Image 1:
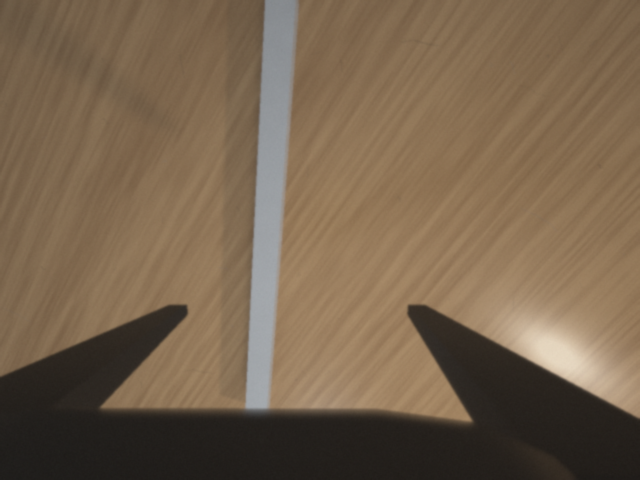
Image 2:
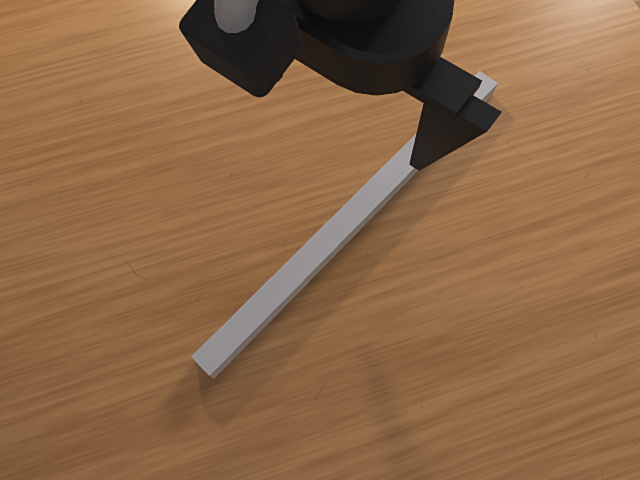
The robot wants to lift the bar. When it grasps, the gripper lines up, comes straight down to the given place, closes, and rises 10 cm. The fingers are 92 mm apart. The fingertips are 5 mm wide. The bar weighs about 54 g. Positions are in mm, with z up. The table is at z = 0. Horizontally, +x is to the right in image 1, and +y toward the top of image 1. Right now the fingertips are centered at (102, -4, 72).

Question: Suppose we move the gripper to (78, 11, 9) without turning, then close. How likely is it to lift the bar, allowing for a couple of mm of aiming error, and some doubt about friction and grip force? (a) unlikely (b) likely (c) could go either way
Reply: b

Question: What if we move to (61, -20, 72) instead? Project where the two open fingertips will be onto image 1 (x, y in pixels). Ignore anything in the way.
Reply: (97, 342) and (309, 342)

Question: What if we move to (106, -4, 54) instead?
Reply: (215, 290) and (402, 290)

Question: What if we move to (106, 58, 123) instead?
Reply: (9, 110) and (567, 108)

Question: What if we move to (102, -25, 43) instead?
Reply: (220, 316) and (386, 316)

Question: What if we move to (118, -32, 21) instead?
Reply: (258, 310) and (401, 310)

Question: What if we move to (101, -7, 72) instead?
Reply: (185, 315) and (403, 315)
